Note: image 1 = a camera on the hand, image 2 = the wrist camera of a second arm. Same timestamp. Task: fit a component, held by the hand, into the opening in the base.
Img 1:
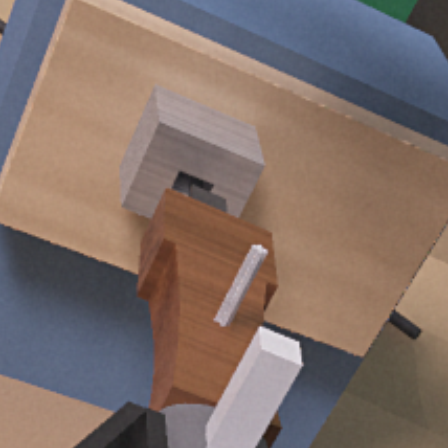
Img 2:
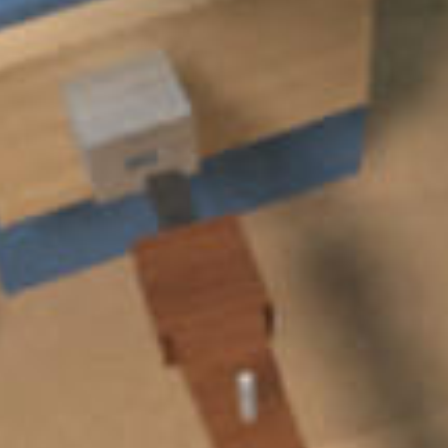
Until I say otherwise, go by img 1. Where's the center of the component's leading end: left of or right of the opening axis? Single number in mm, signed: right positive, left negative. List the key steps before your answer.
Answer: Tip at x=205, y=199, opening at x=192, y=186
Gap along the axis ≈ 3.6 mm
Pushed straight in, it lands at x=202, y=185
Its miss has a component of 10.3 px right
Scale that way ≈ 8.77 px/mm
Offset = 10.3 / 8.77 = 1.2 mm
So: 1.2
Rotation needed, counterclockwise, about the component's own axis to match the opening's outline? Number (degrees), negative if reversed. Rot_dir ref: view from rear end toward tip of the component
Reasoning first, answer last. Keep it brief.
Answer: Across its tip, its midline runs from x=188, y=192 to x=222, y=206
Matched to the opening, that would run from x=188, y=192 to x=222, y=206
So it's rolled about 0°
So: 0
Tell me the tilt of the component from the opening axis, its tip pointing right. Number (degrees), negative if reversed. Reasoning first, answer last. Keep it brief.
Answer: Tip at x=205, y=199
30 mm back along its center line: x=208, y=328
If it were straight, that would be at x=228, y=343
The difference has a component of 18.0 px left
At about 10.74 px/mm, that's 18.0 / 10.74 = 1.7 mm
Its rear end leans asin(1.7 / 30) = 3° that way, so its tip points right
So: 3
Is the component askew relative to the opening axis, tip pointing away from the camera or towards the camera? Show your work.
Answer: Tip at x=205, y=199
30 mm back along its center line: x=208, y=328
If it were straight, that would be at x=228, y=343
The difference has a component of 17.1 px towards the camera
At about 9.17 px/mm, that's 17.1 / 9.17 = 1.9 mm
Its rear end leans asin(1.9 / 30) = 4° that way, so its tip points away from the camera
So: Away
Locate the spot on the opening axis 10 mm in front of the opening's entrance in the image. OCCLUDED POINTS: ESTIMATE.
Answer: x=198, y=227
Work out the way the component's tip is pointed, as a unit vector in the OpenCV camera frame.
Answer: [-0.02, -0.60, 0.80]
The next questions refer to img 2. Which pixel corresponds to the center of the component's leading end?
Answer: x=162, y=176
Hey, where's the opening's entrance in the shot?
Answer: x=144, y=159
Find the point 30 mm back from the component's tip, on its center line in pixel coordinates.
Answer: x=239, y=398
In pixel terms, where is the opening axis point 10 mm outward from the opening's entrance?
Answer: x=173, y=224
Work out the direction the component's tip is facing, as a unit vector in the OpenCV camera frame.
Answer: [-0.30, -0.73, 0.61]
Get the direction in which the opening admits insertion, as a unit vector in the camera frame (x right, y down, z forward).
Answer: [-0.38, -0.72, 0.58]
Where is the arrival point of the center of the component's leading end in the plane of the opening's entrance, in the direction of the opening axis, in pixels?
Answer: x=152, y=153
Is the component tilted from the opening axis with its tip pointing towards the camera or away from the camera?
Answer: Away
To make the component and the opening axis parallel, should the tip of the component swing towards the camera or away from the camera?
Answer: Towards
